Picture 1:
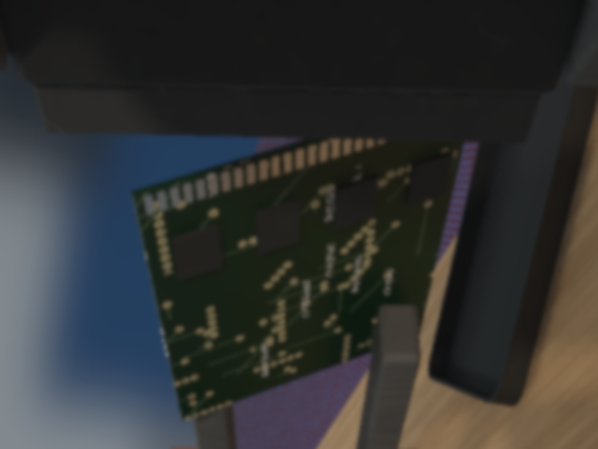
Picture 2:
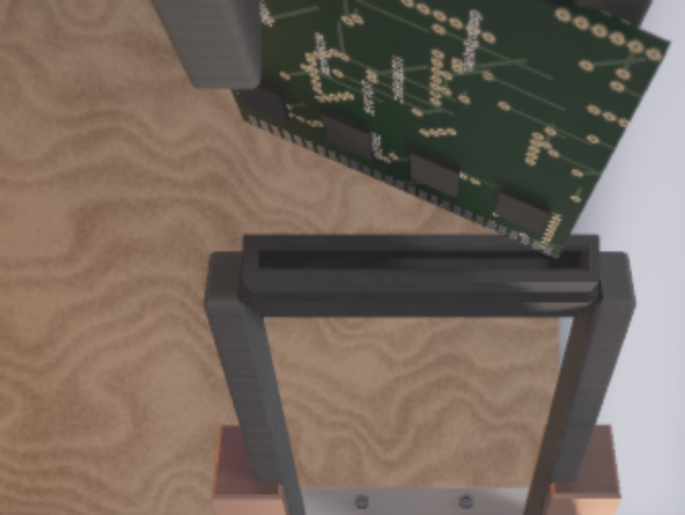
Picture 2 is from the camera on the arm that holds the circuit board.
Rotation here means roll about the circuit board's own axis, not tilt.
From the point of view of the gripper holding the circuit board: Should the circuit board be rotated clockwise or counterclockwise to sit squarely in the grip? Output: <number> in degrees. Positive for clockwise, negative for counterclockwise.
-24

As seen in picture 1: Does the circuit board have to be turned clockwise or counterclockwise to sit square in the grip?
Clockwise

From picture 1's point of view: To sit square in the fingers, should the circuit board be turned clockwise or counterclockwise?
Clockwise

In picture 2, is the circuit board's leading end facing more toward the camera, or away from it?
Away
